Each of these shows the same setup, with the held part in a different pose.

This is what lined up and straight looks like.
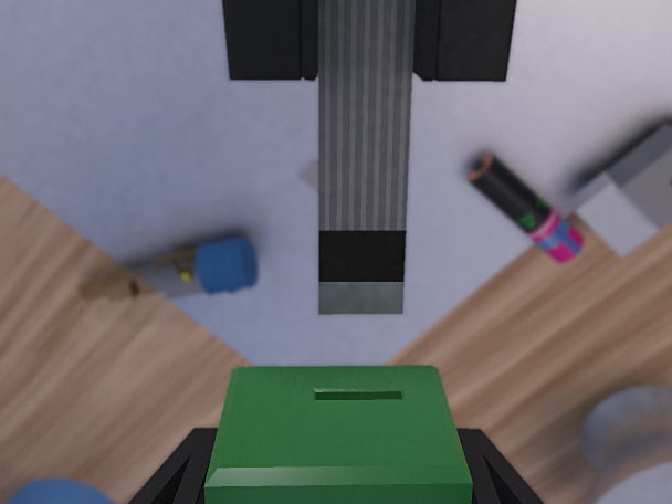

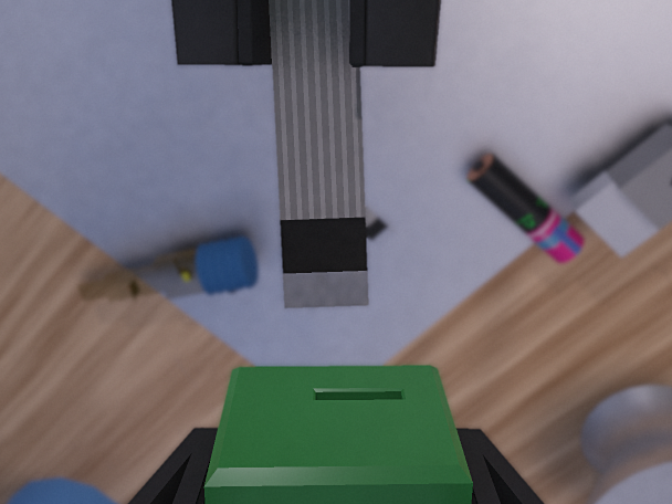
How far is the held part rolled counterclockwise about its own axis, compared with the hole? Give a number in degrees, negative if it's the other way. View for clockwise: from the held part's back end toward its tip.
-2
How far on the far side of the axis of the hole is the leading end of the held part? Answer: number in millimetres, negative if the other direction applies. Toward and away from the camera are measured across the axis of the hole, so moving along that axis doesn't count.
0.0
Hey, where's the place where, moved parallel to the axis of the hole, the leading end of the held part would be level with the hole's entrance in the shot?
[326, 393]
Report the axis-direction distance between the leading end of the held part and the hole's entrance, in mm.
11.4
